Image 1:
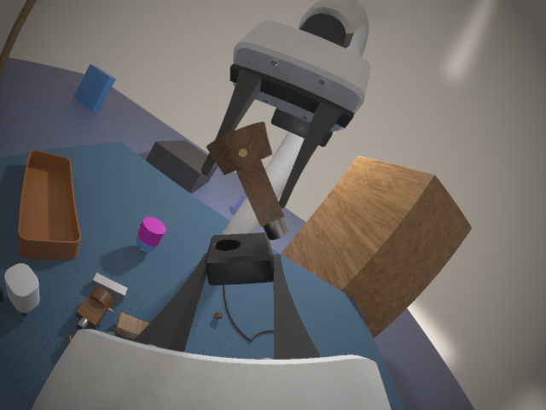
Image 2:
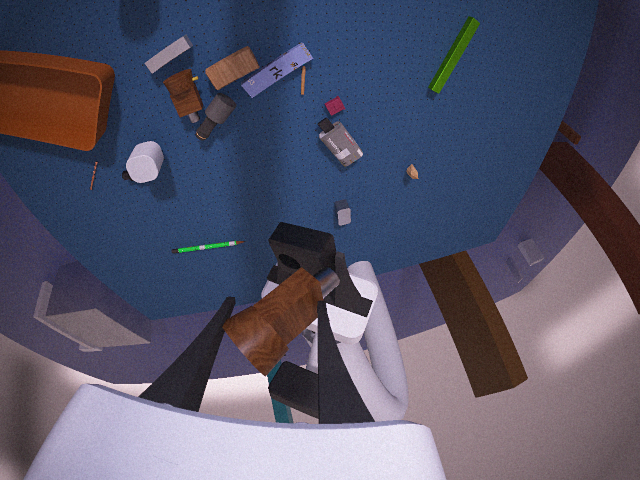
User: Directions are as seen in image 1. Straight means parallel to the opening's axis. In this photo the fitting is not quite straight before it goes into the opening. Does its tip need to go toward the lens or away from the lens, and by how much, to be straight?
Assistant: Away from the lens, 5°
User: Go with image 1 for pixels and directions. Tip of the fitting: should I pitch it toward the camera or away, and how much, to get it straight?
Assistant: Away, 5°
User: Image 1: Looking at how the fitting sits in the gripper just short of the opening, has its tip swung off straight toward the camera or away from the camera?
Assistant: Its tip has swung 5° toward the camera.
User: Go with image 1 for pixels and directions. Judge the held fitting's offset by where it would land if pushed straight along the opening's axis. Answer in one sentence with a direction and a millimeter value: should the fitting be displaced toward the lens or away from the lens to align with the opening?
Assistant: It should be displaced 5.1 mm toward the lens.
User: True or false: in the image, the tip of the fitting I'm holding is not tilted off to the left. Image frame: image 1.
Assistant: True
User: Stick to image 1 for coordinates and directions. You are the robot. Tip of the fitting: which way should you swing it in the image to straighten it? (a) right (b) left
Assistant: b
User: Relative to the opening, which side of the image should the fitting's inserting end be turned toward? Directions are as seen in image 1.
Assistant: Left
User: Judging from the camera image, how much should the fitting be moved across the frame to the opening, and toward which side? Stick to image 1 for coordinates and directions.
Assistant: 29.6 mm toward the left
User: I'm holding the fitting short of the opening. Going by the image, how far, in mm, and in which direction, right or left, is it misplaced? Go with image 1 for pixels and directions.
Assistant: 29.6 mm, right
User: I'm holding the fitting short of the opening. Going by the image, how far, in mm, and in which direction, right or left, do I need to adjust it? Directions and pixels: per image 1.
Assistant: 29.6 mm, left
